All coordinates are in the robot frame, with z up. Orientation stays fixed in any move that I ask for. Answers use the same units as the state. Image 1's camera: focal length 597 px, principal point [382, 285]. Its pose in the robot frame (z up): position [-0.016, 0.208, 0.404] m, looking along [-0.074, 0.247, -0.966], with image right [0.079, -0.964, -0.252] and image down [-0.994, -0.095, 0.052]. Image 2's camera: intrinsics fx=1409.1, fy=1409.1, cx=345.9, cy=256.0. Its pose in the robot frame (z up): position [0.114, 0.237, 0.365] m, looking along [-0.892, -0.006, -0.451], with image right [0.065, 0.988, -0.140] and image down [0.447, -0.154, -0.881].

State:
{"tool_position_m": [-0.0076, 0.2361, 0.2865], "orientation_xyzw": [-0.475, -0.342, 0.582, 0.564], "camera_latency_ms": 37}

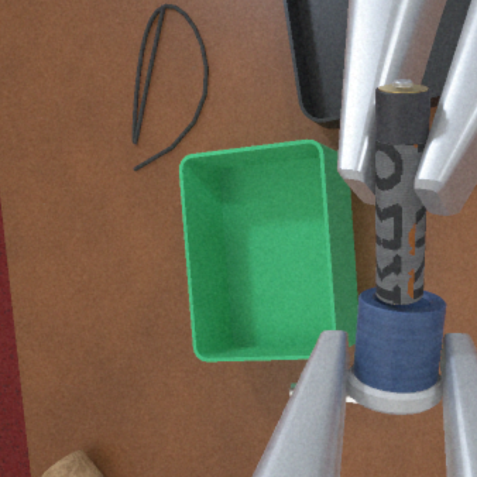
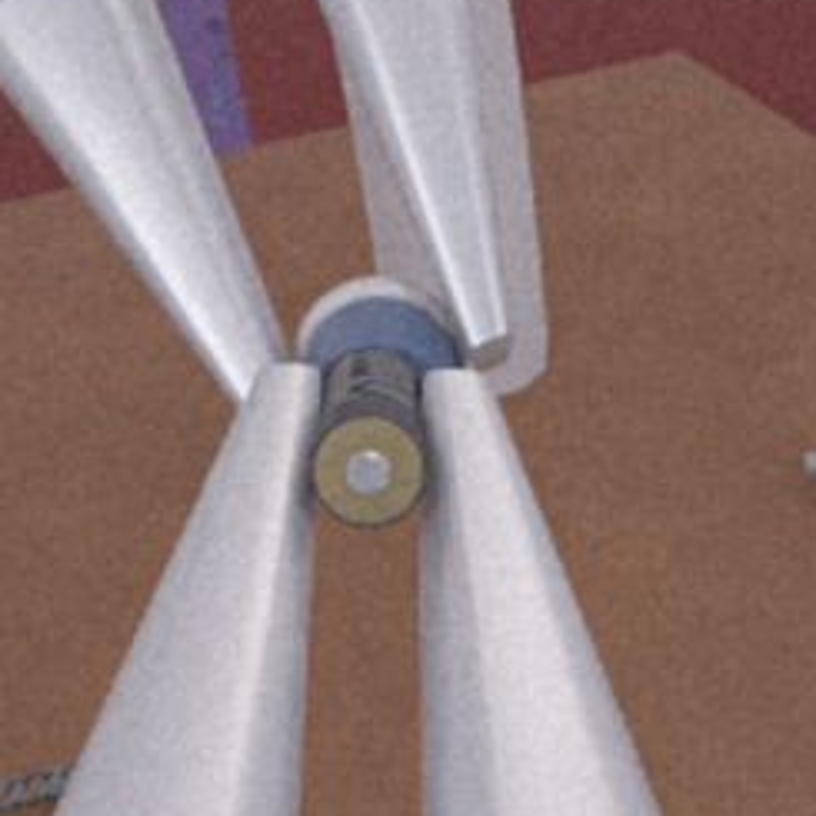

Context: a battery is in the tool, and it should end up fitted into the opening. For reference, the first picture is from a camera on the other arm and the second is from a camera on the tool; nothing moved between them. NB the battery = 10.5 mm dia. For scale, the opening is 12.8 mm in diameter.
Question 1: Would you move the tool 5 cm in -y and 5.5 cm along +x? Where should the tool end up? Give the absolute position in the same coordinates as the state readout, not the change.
[0.0474, 0.1861, 0.2865]

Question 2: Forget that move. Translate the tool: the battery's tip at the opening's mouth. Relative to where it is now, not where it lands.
[-0.0014, 0.0004, -0.0055]

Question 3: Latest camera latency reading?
37 ms
